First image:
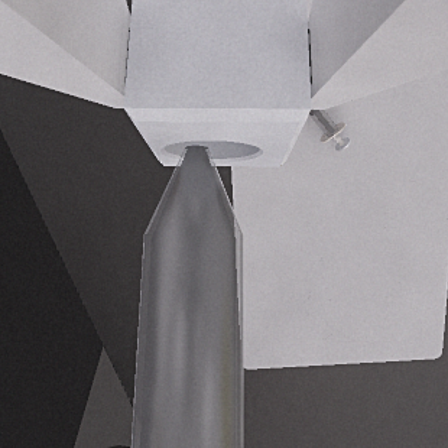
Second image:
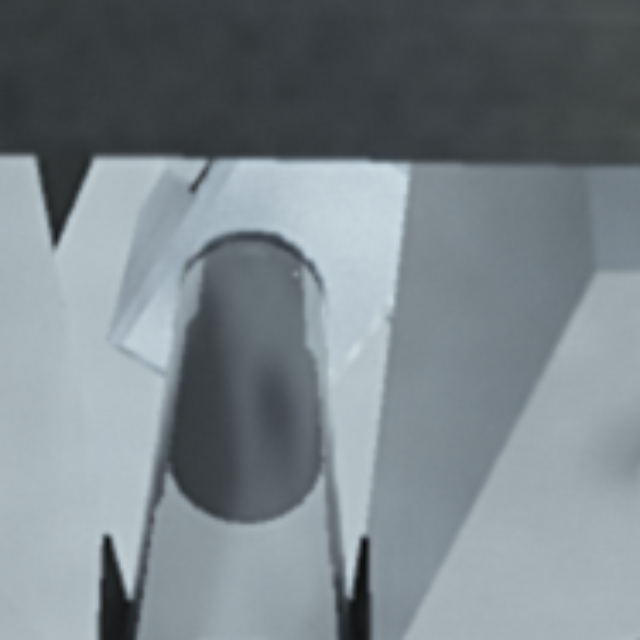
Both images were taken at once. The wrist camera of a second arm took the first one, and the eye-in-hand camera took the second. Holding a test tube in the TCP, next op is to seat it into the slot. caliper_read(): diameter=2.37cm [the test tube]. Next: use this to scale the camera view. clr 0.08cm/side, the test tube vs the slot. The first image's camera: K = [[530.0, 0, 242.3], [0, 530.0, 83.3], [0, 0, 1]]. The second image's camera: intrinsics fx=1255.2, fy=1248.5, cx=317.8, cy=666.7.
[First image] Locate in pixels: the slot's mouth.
(212, 152)
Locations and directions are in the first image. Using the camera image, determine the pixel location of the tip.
(196, 148)
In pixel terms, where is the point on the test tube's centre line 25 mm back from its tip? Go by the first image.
(193, 251)
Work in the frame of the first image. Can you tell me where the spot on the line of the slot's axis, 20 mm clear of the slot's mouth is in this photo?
(210, 230)
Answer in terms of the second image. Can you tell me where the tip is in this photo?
(252, 265)
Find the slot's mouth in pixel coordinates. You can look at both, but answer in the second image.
(251, 304)
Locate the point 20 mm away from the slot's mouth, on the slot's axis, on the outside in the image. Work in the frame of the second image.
(249, 351)
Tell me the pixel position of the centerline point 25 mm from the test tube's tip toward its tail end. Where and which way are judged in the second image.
(250, 324)
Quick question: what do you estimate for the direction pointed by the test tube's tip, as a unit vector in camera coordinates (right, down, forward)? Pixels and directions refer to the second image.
[-0.03, -0.62, 0.78]
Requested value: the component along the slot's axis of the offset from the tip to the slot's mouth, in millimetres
0.1 mm
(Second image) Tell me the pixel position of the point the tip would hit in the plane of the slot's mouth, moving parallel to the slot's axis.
(252, 265)
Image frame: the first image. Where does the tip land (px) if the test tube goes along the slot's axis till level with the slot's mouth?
(196, 147)
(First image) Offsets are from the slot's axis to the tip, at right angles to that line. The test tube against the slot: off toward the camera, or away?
toward the camera
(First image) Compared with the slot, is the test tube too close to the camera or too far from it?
Too close
